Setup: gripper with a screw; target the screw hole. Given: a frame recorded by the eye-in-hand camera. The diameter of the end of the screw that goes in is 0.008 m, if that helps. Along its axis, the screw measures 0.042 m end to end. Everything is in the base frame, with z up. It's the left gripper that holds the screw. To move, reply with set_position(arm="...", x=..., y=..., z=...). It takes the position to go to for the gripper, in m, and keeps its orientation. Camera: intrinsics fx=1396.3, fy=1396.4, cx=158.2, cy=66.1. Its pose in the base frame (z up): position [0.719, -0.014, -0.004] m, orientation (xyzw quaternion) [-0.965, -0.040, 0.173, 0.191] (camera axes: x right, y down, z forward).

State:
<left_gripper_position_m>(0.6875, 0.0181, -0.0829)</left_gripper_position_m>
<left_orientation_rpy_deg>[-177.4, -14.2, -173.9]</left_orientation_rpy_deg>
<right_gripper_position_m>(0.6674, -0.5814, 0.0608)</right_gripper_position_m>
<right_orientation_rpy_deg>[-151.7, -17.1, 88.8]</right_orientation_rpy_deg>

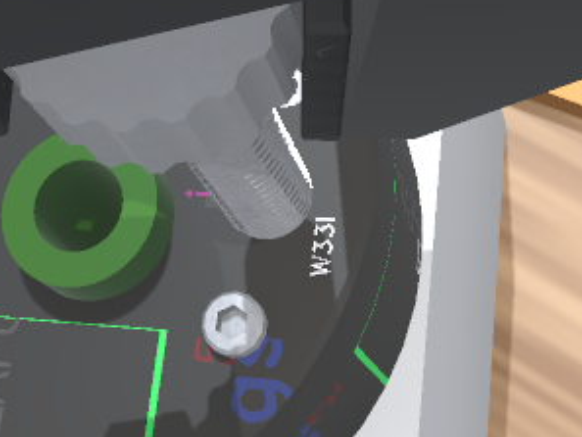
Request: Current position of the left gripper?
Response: (0.6875, 0.0181, -0.0829)
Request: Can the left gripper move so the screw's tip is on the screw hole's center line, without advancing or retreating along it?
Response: set_position(arm="left", x=0.6689, y=0.0171, z=-0.0829)
